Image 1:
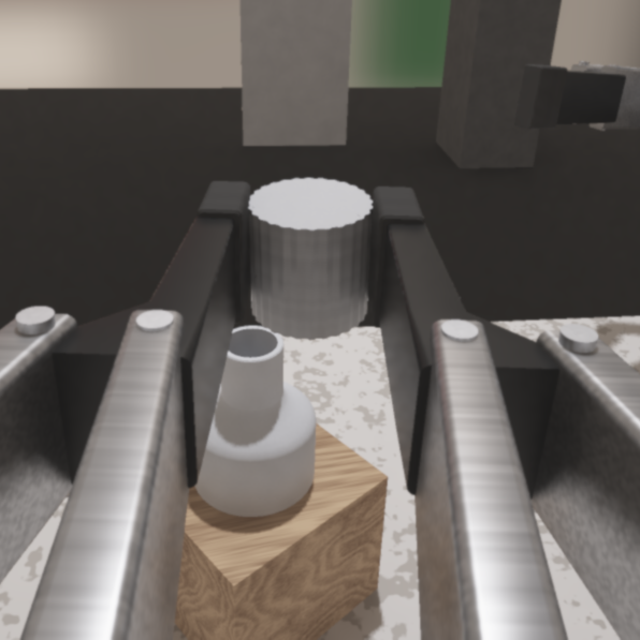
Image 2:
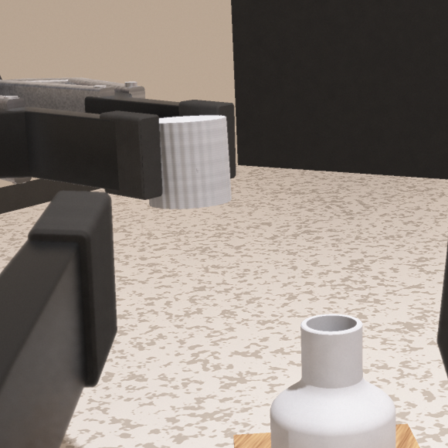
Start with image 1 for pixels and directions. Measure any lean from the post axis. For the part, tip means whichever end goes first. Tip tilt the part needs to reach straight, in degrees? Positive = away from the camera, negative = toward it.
-2.3°

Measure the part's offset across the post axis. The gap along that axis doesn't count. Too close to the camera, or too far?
Too close.

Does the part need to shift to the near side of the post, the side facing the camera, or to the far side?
far

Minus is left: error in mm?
15 mm

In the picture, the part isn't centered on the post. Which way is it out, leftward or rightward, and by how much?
Rightward, 15 mm
